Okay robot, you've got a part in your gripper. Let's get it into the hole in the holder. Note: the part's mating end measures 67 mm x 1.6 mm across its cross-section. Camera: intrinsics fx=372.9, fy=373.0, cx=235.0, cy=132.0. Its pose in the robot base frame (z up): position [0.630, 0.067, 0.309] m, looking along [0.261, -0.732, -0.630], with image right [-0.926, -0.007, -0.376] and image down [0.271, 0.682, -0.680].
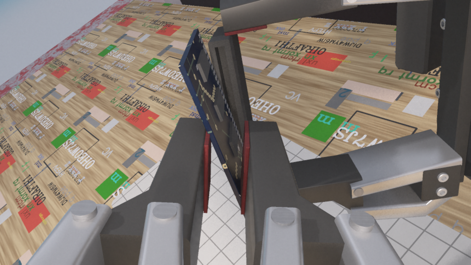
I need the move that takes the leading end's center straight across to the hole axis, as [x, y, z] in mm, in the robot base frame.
[1.0, 2.5, -9.4]
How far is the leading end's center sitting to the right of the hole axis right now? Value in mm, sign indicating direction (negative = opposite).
-5
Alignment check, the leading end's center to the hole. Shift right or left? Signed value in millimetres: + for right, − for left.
5
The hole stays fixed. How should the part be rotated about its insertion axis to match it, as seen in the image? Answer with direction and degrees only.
clockwise 9 degrees
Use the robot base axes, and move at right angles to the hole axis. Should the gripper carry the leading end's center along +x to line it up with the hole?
yes
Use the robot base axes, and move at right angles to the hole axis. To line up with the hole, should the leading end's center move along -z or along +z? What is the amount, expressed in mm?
-z, 9 mm
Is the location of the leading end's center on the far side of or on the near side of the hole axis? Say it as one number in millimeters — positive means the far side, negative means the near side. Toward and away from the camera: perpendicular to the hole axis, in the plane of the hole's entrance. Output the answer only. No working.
-9
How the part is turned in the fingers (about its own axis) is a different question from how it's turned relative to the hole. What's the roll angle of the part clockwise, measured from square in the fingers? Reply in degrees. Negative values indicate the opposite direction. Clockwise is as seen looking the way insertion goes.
-22
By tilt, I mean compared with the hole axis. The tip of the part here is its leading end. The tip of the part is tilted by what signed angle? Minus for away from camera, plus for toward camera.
-2°
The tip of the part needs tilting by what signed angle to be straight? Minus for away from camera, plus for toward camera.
+2°
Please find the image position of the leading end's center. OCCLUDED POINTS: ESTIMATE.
[228, 111]
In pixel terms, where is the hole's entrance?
[236, 130]
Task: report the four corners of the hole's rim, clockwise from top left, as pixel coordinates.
[214, 47], [224, 46], [253, 197], [246, 197]
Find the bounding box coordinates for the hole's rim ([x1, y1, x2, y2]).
[214, 46, 253, 197]
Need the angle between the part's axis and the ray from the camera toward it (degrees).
25 deg
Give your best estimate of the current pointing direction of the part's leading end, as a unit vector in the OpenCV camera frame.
[0.00, -0.48, 0.88]
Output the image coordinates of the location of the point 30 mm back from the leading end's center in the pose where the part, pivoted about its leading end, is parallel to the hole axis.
[217, 153]
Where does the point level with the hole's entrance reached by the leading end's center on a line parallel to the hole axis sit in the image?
[229, 108]
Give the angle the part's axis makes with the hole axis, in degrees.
6 deg
